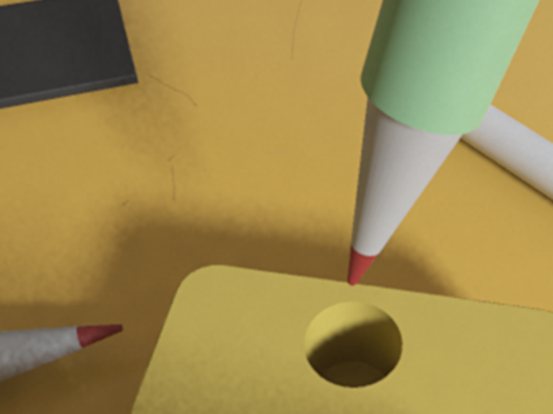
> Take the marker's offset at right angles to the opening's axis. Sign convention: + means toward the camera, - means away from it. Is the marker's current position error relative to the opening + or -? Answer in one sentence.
The error is -.

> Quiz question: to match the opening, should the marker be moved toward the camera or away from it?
Toward it

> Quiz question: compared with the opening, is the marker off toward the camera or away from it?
Away from it

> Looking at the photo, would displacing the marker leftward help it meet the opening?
No

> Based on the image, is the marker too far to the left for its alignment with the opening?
Yes

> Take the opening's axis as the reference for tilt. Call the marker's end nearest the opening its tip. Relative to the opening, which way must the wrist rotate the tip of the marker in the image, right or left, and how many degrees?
Right, 14 degrees

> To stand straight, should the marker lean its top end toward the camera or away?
toward

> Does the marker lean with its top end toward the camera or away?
away

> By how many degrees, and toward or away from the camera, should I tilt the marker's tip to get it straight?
8 degrees, away from the camera.
